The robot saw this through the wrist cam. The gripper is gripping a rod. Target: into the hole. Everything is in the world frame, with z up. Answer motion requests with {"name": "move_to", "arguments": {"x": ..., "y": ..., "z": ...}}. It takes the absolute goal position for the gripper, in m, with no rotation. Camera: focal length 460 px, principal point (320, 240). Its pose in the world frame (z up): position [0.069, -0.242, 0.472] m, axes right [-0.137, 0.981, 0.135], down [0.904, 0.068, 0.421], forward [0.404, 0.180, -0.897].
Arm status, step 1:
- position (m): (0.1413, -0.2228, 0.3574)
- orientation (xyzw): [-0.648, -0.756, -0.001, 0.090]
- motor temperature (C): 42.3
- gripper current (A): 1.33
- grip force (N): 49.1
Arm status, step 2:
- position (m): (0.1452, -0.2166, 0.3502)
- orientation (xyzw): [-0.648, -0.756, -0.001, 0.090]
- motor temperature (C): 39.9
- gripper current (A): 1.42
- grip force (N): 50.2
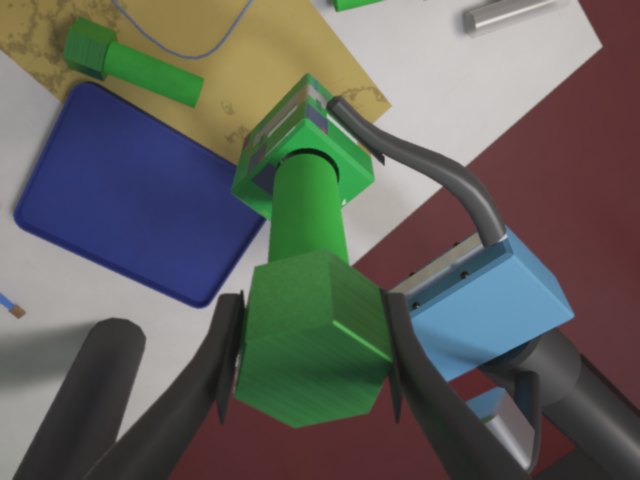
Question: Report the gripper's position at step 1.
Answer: (0.1413, -0.2228, 0.3574)
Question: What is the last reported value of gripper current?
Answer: 1.42 A
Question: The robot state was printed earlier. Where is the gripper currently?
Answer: (0.1452, -0.2166, 0.3502)
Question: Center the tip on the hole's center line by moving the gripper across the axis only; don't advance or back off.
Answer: {"name": "move_to", "arguments": {"x": 0.1431, "y": -0.2161, "z": 0.3509}}
